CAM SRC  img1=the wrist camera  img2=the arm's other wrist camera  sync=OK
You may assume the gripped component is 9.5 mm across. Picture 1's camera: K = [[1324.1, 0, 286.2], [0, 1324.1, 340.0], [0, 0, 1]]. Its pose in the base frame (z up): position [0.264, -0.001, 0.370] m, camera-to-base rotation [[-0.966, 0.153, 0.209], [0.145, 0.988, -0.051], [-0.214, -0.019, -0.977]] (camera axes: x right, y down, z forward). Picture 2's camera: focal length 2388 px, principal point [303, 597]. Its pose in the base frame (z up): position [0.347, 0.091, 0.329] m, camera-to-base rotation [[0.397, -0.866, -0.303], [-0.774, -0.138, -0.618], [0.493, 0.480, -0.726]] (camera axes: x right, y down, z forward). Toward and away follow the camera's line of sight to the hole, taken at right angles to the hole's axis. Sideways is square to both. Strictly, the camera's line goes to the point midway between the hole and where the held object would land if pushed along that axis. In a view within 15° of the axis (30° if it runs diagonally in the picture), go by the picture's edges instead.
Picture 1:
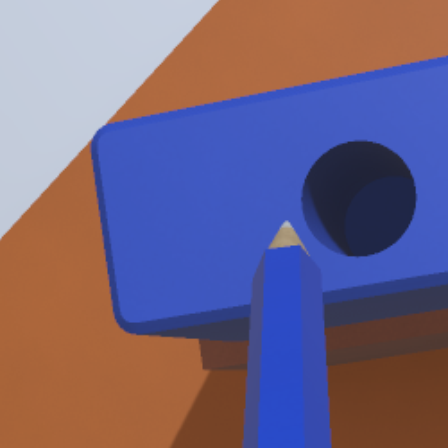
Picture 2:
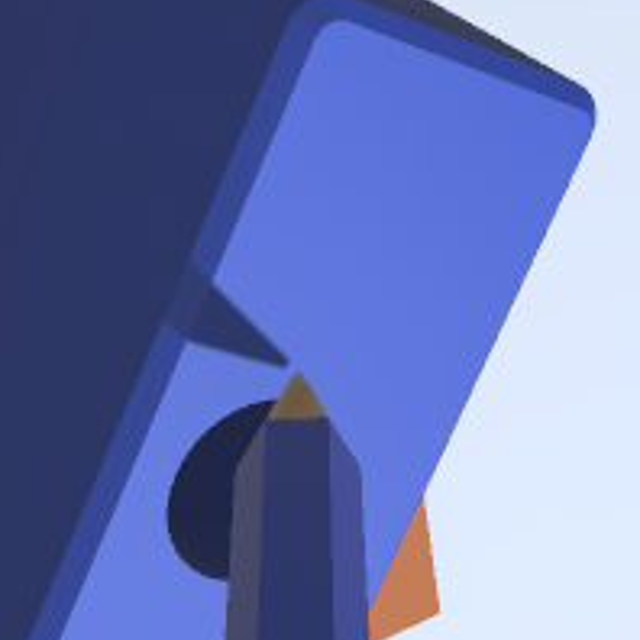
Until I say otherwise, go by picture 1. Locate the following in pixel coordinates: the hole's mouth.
[358, 198]
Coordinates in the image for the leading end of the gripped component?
[286, 223]
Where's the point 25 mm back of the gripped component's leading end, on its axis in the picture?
[286, 293]
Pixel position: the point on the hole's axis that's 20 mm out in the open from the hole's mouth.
[334, 180]
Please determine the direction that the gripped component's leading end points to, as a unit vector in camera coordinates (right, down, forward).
[0.00, -0.45, 0.89]
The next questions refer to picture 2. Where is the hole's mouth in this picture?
[257, 491]
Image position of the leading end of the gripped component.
[298, 377]
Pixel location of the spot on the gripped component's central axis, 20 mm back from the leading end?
[298, 474]
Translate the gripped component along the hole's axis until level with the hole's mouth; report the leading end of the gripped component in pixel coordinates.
[290, 370]
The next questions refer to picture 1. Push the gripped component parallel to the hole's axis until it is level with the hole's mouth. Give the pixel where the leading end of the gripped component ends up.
[288, 224]
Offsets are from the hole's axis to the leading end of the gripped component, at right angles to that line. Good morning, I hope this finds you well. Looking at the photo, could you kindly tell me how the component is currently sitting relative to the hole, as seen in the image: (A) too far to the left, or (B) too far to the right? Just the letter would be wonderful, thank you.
A
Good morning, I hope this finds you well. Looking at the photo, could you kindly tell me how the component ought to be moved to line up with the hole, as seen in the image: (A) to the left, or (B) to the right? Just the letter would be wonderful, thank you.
B
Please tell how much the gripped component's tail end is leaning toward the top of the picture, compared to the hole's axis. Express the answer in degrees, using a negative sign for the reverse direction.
-27.8
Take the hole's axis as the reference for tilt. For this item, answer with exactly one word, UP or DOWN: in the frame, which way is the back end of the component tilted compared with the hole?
DOWN
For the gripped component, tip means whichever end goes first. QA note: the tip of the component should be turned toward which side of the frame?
Right
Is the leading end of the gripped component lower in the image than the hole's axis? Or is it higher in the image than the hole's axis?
lower
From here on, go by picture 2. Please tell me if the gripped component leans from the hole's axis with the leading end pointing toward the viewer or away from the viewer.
away
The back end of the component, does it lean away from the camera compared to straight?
No
